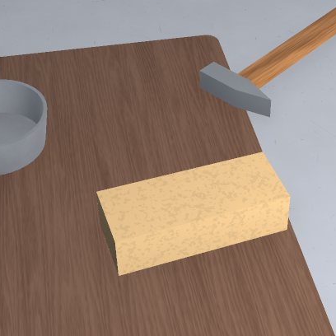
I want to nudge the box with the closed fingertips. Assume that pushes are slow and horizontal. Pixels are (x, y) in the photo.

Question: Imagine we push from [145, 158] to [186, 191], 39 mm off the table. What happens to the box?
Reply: It slides along with almost no turn.
